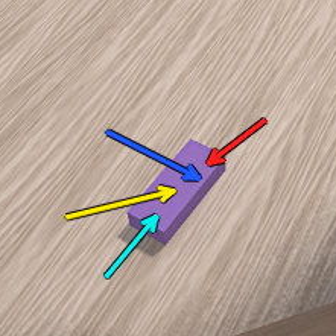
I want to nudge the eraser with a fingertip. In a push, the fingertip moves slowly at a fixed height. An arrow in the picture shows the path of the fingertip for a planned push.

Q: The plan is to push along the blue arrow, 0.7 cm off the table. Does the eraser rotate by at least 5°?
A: Yes
